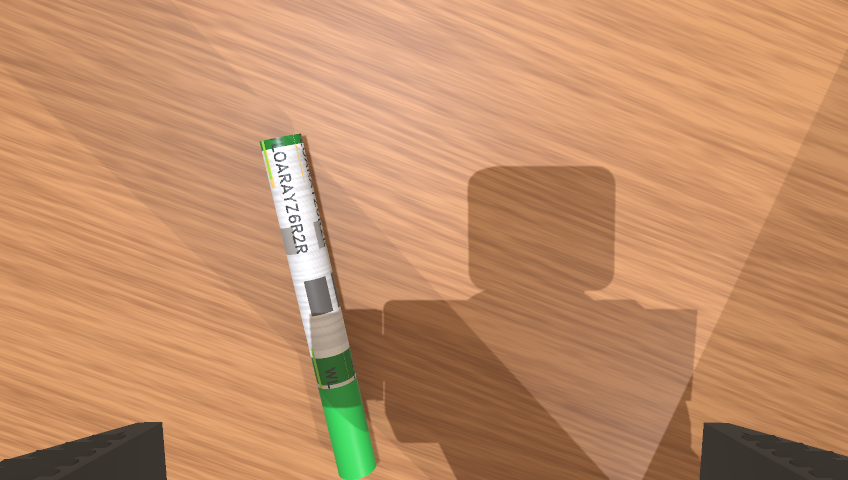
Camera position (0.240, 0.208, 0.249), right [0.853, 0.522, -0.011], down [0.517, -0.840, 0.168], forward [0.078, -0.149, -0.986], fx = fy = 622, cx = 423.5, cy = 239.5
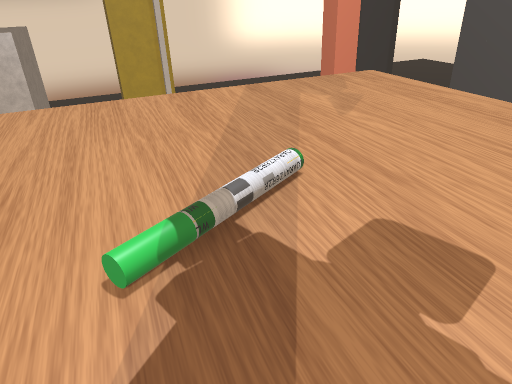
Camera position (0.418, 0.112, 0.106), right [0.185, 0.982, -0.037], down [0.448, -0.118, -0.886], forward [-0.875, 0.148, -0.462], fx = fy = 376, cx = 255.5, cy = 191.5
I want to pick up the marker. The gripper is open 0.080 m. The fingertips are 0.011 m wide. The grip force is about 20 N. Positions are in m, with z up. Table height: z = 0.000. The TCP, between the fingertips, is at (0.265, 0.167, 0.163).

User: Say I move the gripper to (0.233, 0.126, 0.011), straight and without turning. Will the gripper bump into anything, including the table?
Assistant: No
